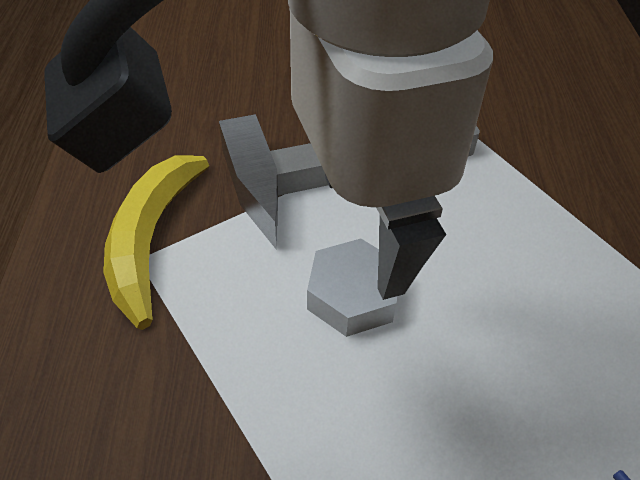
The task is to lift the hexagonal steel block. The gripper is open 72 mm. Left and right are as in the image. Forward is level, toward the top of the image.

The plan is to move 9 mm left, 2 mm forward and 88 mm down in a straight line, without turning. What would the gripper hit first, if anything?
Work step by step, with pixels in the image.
Path of the gripper's tip: (362, 233) to (337, 323)
Height above the table: 124 mm to 37 mm
Nothing is in the way.
Answer: Nothing
